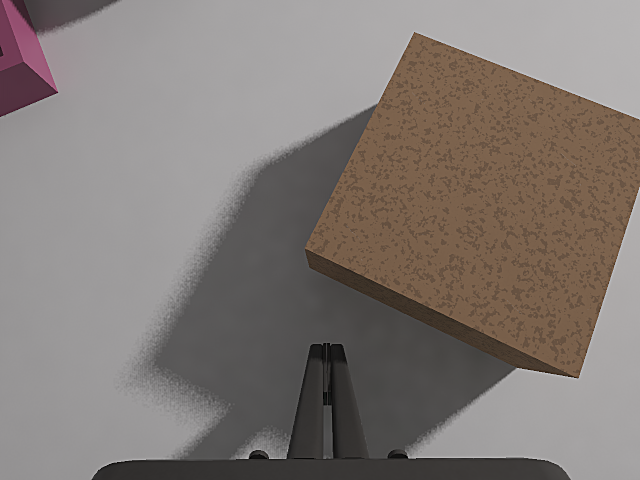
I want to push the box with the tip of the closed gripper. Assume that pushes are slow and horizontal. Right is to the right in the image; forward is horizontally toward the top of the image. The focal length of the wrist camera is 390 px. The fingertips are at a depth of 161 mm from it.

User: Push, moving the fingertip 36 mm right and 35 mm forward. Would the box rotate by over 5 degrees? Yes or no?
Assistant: No

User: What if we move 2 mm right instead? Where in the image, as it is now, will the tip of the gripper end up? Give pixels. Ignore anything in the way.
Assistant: (331, 349)
